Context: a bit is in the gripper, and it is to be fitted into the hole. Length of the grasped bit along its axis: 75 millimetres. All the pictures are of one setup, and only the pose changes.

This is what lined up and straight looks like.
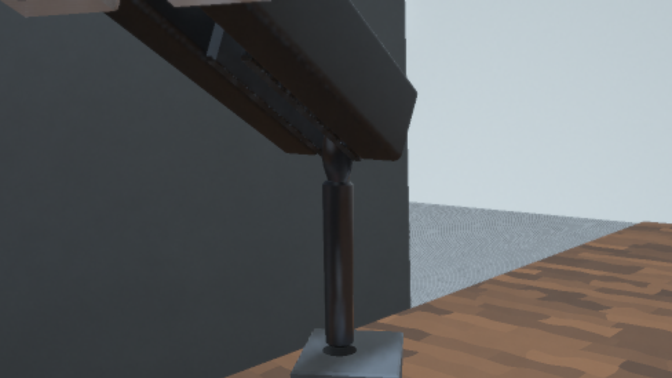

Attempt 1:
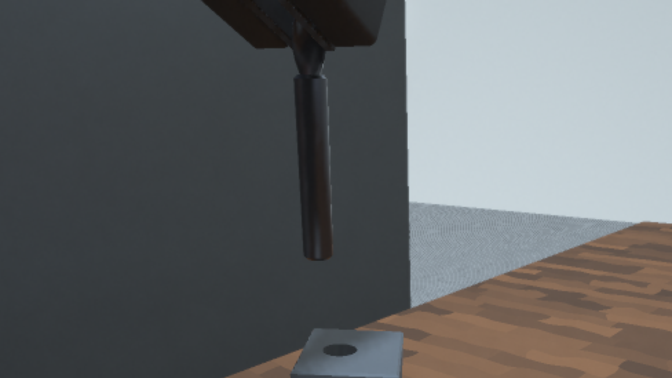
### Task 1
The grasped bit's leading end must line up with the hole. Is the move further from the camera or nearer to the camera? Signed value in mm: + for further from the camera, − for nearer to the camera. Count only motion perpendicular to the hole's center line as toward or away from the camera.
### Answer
-1.3

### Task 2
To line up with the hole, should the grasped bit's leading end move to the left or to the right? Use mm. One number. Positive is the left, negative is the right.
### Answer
-4.1

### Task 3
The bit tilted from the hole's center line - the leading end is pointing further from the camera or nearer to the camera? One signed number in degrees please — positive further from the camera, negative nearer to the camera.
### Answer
3
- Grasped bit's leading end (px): (318, 257)

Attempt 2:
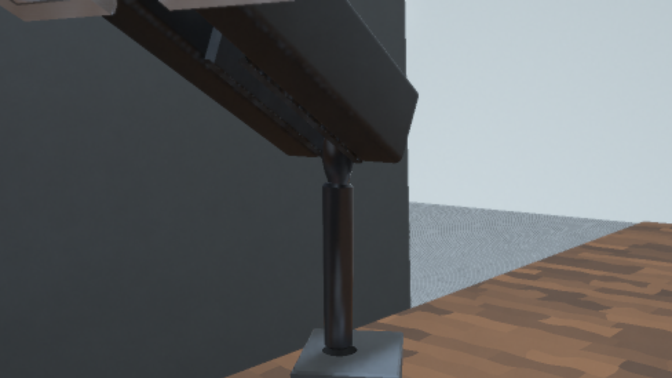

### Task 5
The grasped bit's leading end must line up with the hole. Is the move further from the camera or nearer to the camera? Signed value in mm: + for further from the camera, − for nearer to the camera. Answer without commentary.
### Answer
0.6

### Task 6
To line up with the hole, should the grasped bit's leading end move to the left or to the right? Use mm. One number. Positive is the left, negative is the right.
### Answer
-0.3

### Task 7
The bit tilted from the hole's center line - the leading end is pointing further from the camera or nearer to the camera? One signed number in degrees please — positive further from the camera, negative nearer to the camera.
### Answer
0
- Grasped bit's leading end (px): (338, 346)

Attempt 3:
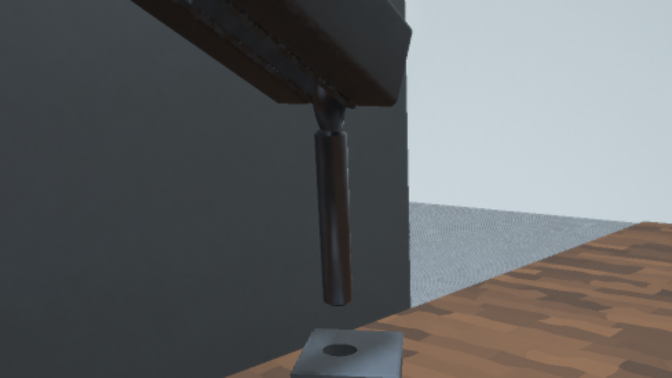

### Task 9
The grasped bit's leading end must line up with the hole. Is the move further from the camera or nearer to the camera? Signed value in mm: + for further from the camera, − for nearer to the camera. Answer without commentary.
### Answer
-0.2

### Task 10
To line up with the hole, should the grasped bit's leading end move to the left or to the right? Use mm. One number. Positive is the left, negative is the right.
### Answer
-0.3

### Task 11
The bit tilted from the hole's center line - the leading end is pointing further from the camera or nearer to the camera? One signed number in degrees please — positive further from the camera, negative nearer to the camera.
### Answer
4
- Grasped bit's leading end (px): (337, 302)

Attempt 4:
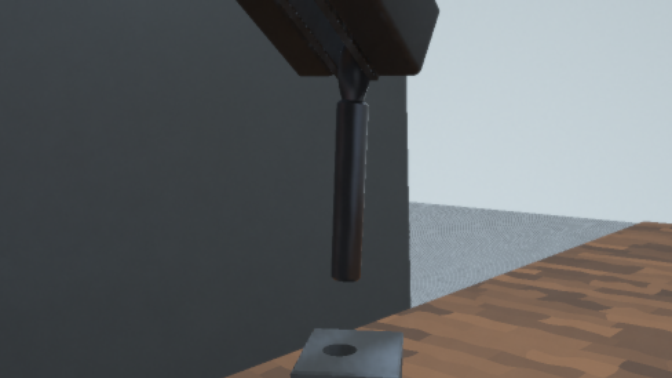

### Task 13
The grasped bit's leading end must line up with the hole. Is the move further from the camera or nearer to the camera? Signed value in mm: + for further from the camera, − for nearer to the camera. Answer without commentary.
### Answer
1.2

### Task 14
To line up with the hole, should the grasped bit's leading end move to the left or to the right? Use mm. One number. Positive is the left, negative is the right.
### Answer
1.4

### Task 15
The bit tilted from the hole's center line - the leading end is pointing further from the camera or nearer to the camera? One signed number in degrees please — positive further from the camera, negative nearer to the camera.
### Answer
-5
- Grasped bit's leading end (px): (345, 279)

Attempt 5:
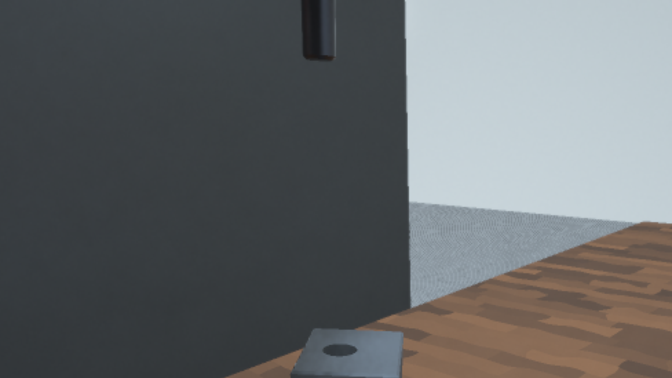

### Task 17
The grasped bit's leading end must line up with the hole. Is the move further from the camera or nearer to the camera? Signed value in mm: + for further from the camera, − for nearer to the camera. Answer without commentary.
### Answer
-1.8

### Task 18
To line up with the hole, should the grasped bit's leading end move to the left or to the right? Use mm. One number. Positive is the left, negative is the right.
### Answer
-3.0

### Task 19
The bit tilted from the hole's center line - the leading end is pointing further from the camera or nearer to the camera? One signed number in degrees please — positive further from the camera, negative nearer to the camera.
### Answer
0
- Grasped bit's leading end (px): (319, 60)

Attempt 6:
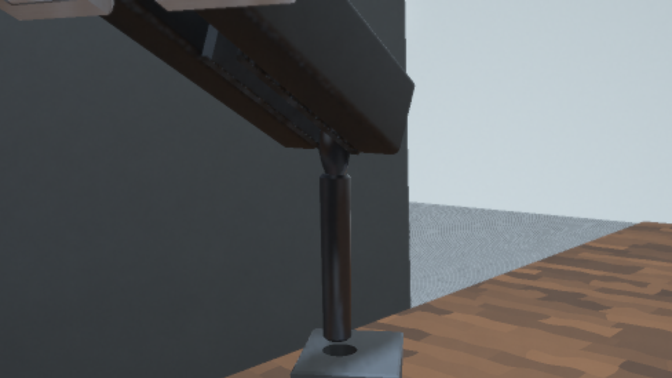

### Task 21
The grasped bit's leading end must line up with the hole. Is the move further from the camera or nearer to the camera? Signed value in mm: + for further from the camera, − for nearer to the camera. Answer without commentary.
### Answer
0.1

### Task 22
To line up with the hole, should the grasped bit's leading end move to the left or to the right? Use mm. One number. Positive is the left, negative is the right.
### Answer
-0.5

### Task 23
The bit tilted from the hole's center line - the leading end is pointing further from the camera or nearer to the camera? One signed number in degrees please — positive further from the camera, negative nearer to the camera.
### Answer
0
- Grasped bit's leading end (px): (337, 338)
